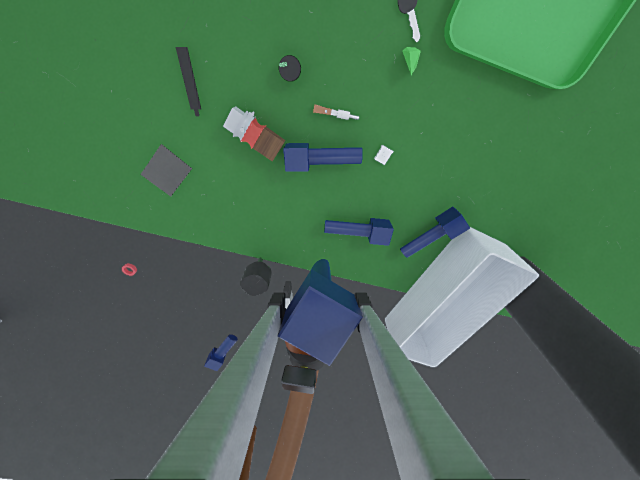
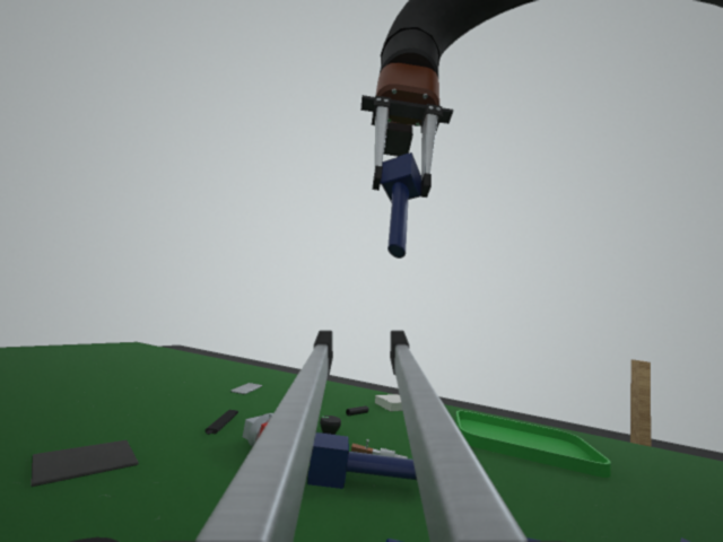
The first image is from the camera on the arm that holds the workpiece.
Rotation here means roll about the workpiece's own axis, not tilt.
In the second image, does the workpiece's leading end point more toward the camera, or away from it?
toward
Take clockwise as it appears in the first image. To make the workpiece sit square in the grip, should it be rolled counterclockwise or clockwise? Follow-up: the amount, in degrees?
32° counterclockwise
